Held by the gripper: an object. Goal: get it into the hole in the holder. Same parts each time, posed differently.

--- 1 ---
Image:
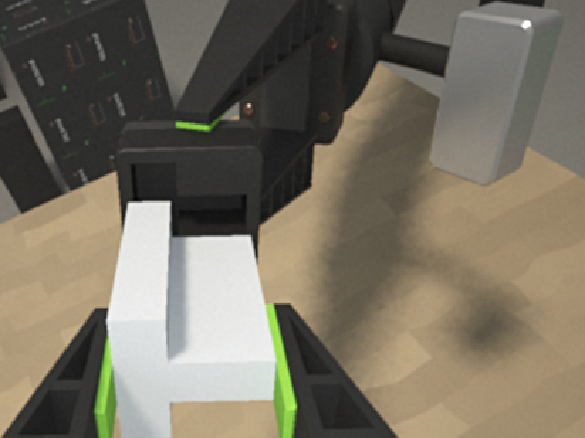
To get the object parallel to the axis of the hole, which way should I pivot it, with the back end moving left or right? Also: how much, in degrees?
0 degrees

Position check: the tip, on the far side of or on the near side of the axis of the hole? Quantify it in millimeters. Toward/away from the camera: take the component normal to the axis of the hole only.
0 mm

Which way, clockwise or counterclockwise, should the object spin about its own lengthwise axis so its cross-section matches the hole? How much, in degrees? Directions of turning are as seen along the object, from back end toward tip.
0 degrees

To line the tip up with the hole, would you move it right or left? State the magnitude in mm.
0 mm
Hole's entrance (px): (190, 214)
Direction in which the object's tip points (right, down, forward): [-0.01, -0.53, 0.85]

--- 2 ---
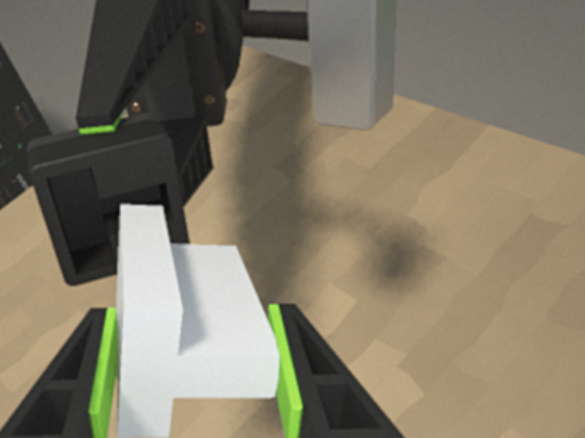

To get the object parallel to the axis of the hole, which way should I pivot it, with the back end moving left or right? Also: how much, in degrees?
Right, 8 degrees

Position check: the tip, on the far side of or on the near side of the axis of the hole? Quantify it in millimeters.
Far side, 5 mm

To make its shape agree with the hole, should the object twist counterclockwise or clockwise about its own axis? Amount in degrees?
Counterclockwise, 15 degrees

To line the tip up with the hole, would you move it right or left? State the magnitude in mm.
Left, 10 mm
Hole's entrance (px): (116, 214)
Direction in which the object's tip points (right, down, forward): [-0.11, -0.47, 0.88]

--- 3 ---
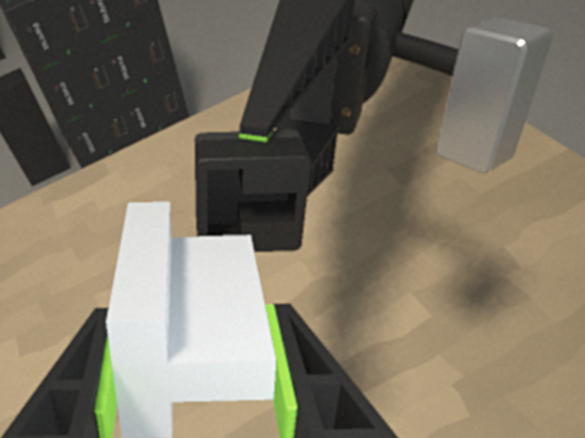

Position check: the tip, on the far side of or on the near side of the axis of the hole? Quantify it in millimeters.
Near side, 27 mm

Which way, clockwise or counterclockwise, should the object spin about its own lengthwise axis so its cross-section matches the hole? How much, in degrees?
0 degrees

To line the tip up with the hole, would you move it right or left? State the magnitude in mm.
Right, 20 mm
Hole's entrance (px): (251, 208)
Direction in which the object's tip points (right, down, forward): [-0.01, -0.53, 0.85]

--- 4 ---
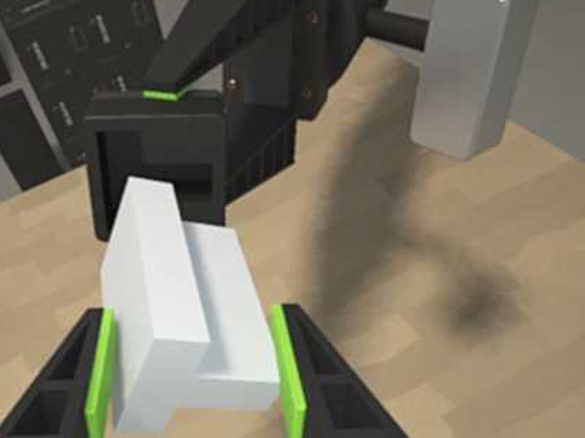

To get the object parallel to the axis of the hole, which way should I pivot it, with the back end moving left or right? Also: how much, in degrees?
Left, 11 degrees

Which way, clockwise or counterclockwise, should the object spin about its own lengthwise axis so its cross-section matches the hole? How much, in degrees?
Counterclockwise, 19 degrees

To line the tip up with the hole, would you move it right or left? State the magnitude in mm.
Left, 6 mm
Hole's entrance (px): (156, 183)
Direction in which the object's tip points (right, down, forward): [-0.16, -0.68, 0.71]

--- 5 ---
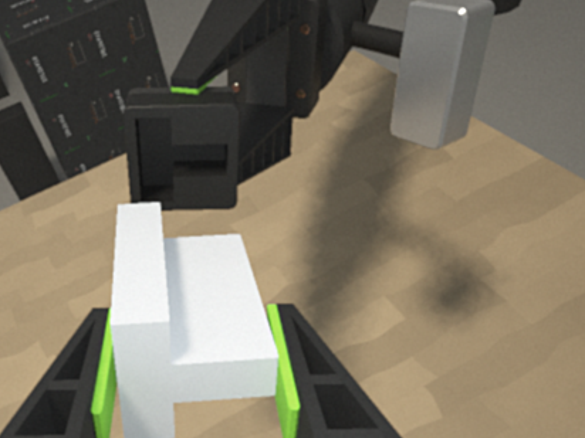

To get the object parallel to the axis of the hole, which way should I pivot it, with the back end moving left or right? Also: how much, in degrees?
Left, 4 degrees

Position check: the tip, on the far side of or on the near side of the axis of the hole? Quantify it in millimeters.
Near side, 3 mm

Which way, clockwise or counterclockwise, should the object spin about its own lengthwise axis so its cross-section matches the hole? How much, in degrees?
0 degrees

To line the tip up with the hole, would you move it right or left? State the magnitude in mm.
0 mm
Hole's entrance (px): (182, 161)
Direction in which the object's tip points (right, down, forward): [-0.08, -0.53, 0.85]

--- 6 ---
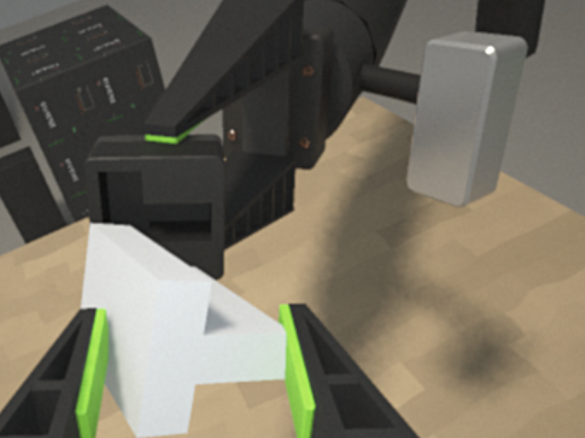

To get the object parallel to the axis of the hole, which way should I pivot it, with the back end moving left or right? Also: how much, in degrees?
Left, 22 degrees

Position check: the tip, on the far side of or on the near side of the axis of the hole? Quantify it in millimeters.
Far side, 5 mm

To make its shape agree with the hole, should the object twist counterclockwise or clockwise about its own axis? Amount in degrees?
Counterclockwise, 13 degrees

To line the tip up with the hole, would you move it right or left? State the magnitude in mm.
Right, 2 mm
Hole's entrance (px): (156, 223)
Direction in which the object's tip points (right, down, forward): [-0.40, -0.27, 0.88]

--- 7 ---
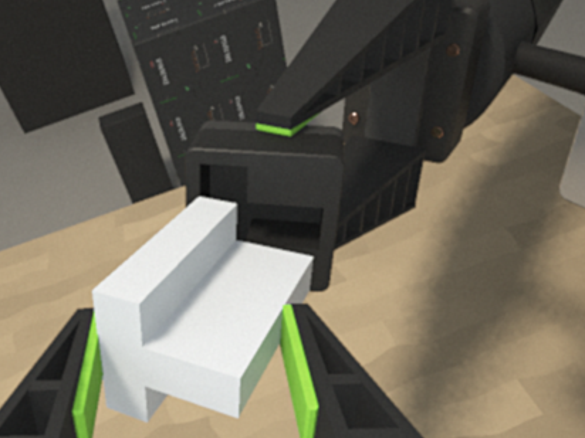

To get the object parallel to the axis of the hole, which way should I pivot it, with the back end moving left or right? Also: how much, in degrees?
Right, 14 degrees

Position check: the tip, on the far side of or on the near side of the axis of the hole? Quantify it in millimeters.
Far side, 4 mm

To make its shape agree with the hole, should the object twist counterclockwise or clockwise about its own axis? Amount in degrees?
0 degrees
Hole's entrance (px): (259, 224)
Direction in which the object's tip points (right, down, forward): [0.44, -0.46, 0.77]

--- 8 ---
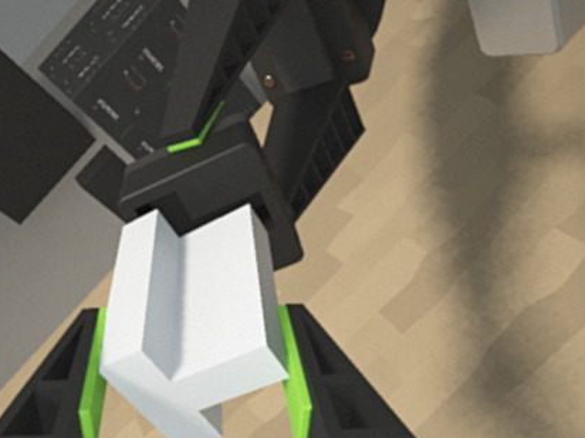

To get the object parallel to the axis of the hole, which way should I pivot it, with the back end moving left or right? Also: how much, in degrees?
Right, 1 degree

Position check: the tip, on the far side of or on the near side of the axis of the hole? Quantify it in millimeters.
Near side, 5 mm

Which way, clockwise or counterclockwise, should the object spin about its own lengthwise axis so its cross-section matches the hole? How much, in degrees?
Clockwise, 5 degrees

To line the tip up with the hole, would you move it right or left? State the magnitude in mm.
Right, 2 mm
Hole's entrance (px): (213, 232)
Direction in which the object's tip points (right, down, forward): [0.02, -0.61, 0.79]
